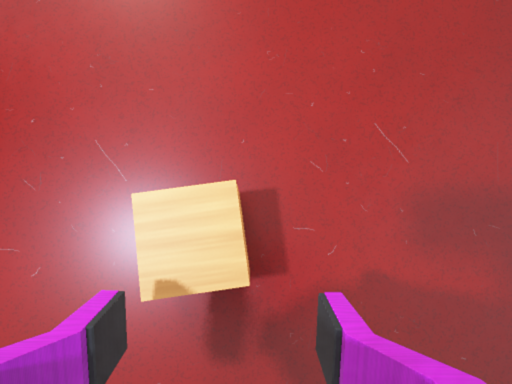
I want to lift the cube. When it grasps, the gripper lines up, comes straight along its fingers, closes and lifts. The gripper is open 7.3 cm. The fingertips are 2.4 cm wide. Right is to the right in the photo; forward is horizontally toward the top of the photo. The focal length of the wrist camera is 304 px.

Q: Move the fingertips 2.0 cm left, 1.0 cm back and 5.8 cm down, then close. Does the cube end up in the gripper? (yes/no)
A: no

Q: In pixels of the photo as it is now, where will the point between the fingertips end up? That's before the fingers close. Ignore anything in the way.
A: [196, 308]

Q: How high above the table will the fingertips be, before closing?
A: 1.8 cm

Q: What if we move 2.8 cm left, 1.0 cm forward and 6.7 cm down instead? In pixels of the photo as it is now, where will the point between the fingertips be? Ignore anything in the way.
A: [186, 271]

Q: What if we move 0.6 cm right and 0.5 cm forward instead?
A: [237, 306]

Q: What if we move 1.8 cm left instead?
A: [175, 320]

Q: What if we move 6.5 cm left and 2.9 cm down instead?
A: [90, 303]

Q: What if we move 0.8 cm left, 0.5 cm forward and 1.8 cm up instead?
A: [193, 320]

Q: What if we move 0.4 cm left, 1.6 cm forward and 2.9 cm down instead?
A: [220, 268]

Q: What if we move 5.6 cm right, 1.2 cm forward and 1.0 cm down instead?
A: [357, 284]
